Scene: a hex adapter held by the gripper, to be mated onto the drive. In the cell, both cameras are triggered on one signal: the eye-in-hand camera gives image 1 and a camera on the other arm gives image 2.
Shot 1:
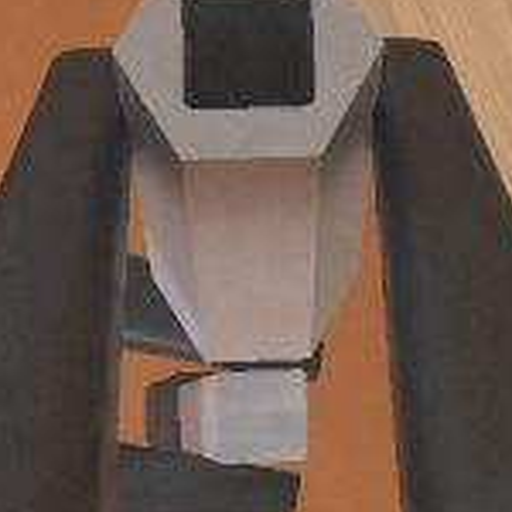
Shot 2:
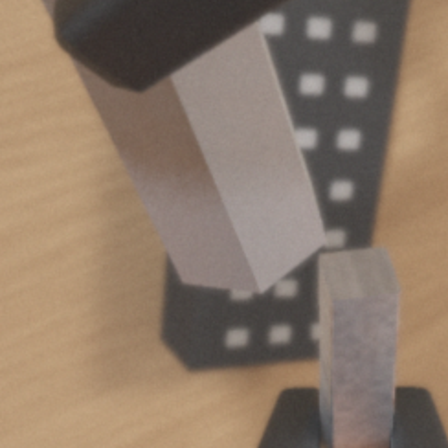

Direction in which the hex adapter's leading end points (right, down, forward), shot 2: [0.15, 0.57, 0.81]
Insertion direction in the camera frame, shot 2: [-0.06, 0.68, 0.73]

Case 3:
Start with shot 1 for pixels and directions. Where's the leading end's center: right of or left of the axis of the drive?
Left
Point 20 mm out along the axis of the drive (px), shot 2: [364, 72]

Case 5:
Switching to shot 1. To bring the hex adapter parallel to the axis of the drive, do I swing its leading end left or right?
Left
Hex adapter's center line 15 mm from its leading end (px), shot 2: [192, 92]
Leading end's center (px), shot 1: [255, 275]
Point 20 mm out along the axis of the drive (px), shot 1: [288, 416]

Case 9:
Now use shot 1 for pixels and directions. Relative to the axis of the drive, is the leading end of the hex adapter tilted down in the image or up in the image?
Down
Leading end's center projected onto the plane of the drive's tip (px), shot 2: [253, 290]
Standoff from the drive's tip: 6.1 mm
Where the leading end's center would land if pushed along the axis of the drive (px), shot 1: [248, 281]
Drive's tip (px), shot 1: [261, 416]

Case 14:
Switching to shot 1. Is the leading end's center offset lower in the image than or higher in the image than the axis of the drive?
Higher
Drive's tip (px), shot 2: [359, 272]
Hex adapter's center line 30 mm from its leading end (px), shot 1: [250, 113]
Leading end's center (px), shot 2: [249, 235]

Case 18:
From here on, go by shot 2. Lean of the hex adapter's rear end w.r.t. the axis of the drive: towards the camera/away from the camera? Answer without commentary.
Towards

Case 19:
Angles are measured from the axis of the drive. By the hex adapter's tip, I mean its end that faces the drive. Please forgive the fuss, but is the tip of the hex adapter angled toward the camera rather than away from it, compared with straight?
No
